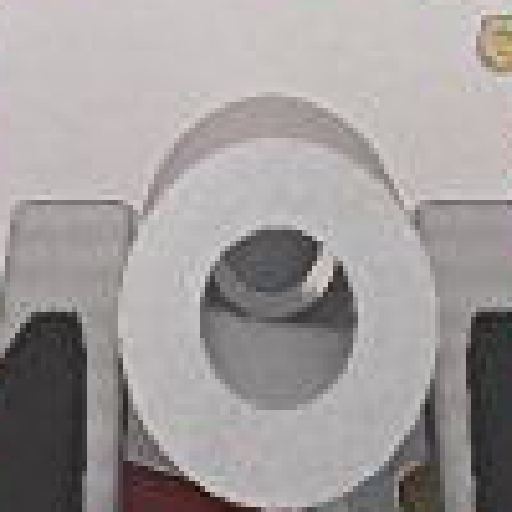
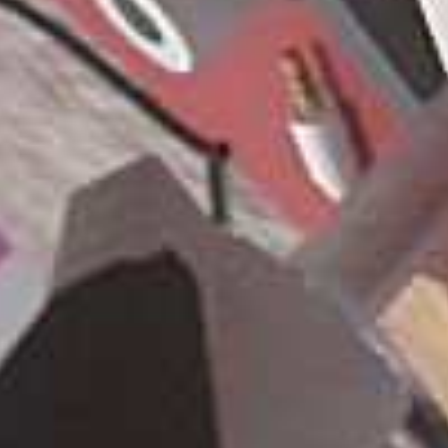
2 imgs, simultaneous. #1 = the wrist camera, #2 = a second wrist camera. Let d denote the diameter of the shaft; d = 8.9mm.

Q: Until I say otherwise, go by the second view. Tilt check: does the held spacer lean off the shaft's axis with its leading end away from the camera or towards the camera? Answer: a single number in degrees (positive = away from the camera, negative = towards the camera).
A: 0
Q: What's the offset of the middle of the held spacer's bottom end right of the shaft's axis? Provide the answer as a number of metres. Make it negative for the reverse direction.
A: -0.0001
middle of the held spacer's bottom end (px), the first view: [272, 241]
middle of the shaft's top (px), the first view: [271, 234]
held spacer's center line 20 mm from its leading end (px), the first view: [278, 316]
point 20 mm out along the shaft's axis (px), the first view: [276, 306]
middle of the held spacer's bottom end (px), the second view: [304, 317]
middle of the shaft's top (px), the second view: [328, 293]
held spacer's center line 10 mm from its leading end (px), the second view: [222, 410]
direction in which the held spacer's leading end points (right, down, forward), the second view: [0.66, -0.70, 0.27]
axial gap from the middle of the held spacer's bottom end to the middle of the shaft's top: 0.0028 m
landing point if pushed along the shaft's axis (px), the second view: [327, 292]
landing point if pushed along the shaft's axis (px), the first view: [271, 233]
